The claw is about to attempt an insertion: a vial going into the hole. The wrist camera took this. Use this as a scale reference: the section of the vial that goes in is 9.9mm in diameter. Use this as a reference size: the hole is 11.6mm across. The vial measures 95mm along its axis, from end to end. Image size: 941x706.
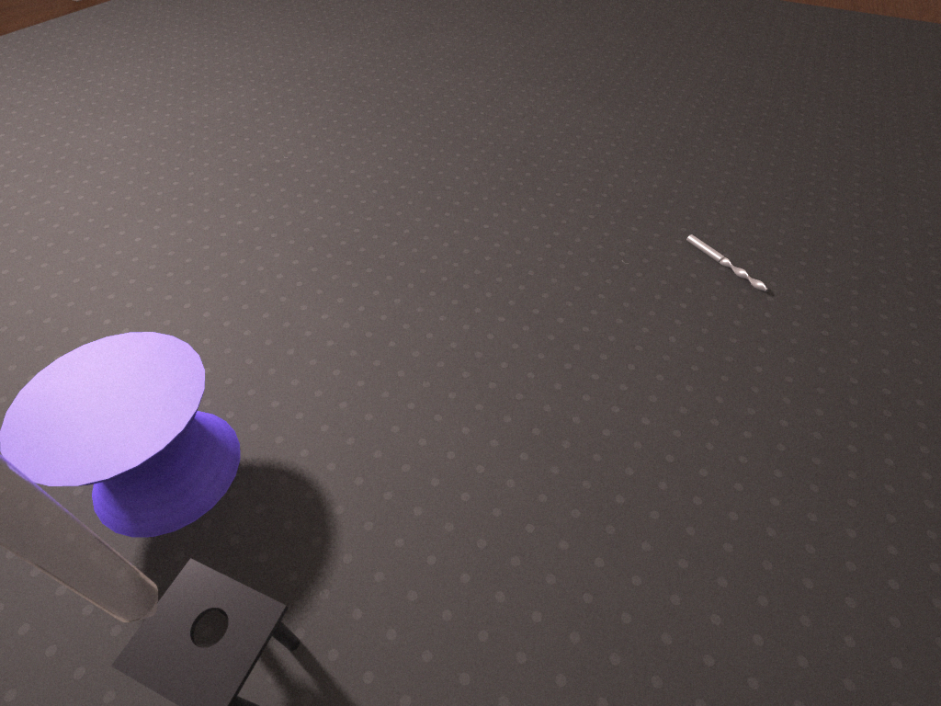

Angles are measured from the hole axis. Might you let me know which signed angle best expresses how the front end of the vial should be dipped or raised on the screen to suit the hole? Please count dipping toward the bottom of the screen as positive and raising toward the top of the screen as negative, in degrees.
-2°
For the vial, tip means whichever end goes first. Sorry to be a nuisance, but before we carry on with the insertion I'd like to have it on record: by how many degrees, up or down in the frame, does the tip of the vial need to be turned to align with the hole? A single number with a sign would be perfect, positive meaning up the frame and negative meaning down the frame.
+2°
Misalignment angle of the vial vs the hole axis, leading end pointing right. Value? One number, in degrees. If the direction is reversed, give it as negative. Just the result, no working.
-1
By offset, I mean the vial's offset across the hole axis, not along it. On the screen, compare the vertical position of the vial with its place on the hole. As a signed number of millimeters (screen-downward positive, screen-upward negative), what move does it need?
-4.5 mm
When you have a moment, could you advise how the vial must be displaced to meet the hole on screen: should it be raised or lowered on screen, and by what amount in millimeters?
Raised, 4.5 mm
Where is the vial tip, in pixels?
x=151, y=611
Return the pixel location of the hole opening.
x=209, y=627
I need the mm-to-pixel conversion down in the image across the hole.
3.6
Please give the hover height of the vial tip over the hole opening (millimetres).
37.6 mm
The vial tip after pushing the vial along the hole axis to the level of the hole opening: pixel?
x=205, y=643
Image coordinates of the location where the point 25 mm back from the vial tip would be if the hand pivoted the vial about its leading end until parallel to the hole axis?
x=100, y=581
